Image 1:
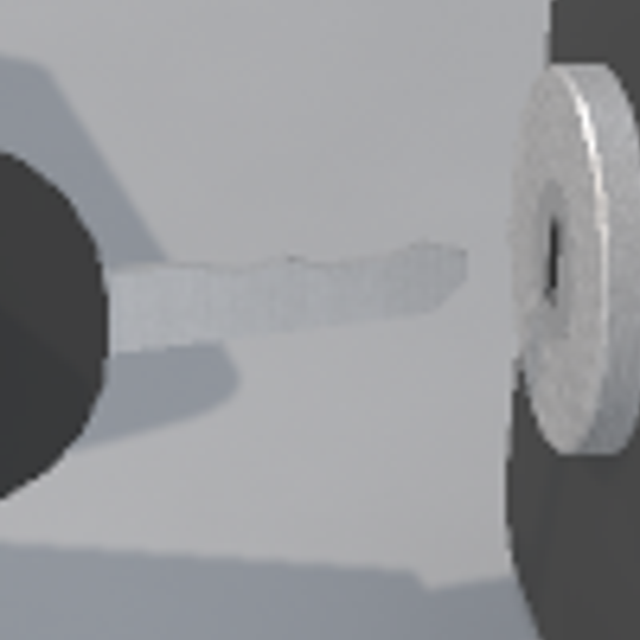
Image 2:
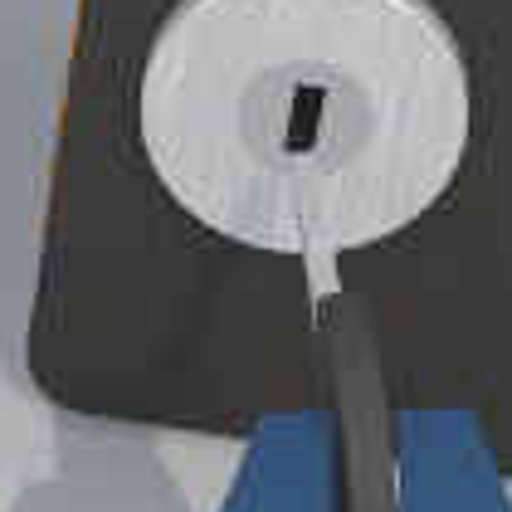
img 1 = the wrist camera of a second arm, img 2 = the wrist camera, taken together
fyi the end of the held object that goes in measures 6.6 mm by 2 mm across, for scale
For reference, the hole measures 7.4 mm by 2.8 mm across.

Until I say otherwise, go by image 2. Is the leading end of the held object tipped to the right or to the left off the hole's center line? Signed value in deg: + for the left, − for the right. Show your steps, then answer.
Leading end at (302, 161)
30 mm back along its center line: (341, 385)
If it were straight, that would be at (291, 375)
The difference has a component of 50.1 px to the right
At about 13.02 px/mm, that's 50.1 / 13.02 = 3.8 mm
Its back end leans asin(3.8 / 30) = 7° that way, so its leading end points to the left
Answer: 7
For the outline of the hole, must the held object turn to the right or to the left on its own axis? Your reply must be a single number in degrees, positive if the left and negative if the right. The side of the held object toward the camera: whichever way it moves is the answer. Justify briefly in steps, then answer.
Across its leading end, its midline runs from (291, 163) to (314, 160)
Matched to the hole, that would run from (291, 160) to (314, 162)
So it's rolled about 13° to the left
Answer: -13
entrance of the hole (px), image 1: (553, 260)
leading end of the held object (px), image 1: (463, 264)
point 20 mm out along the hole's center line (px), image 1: (297, 270)
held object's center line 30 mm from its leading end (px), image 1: (82, 310)
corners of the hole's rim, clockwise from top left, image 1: (553, 209), (562, 227), (553, 311), (545, 292)
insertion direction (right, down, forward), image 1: [0.98, -0.04, 0.17]
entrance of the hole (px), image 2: (304, 119)
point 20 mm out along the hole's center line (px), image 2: (297, 246)
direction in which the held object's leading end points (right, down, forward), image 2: [-0.14, -0.46, 0.88]
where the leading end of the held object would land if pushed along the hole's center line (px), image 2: (305, 119)
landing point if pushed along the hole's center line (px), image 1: (553, 260)
